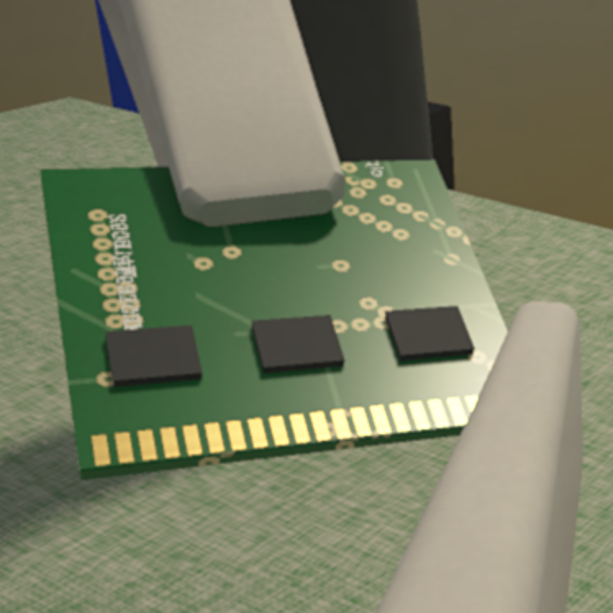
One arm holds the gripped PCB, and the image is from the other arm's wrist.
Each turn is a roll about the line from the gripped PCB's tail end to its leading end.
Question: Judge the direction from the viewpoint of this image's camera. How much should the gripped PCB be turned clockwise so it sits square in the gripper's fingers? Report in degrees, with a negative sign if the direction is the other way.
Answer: -5
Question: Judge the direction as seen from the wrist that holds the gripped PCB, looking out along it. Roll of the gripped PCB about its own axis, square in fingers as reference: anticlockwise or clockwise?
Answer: anticlockwise
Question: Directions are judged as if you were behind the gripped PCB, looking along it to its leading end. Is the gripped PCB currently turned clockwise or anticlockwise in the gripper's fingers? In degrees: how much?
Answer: 5° anticlockwise
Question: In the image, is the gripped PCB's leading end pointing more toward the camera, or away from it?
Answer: toward
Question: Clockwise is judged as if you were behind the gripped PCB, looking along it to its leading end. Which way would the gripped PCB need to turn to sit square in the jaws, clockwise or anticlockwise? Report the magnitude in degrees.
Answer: 5° clockwise
